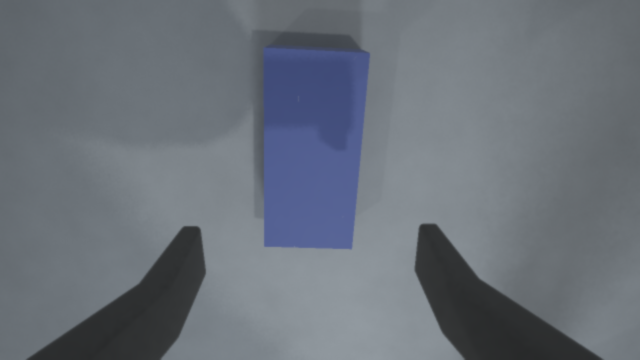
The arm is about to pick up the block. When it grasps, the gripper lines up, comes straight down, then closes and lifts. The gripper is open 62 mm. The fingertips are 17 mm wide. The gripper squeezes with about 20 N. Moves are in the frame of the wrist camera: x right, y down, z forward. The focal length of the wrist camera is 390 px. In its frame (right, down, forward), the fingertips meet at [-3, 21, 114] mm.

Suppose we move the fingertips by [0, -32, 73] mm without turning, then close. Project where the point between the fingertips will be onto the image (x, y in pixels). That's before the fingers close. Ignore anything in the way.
[313, 157]

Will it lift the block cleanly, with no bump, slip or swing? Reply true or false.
false

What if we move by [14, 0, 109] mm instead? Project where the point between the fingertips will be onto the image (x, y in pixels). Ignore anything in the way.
[340, 215]

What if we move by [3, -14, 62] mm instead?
[320, 194]

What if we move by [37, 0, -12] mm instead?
[450, 258]

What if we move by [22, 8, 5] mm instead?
[384, 273]
